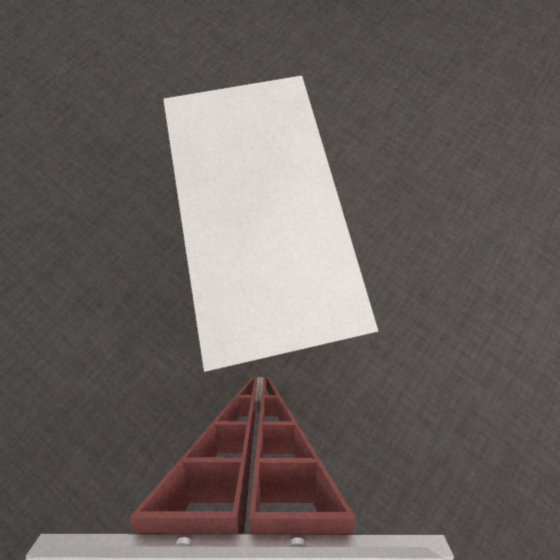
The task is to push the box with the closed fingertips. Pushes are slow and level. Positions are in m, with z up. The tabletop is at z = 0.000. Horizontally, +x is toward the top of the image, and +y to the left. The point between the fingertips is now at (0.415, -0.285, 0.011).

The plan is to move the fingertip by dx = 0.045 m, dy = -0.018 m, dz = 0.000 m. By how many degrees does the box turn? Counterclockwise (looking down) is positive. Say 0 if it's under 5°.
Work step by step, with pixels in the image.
The push goes from (260, 382) to (288, 310).
In the image, it goes mostly up.
The center of mass is at (263, 229). Projected to the push's height, it's at (265, 242).
The push's line passes right of the center of mass.
Pushing up, right of the center of mass, turns it counterclockwise.
Answer: 8
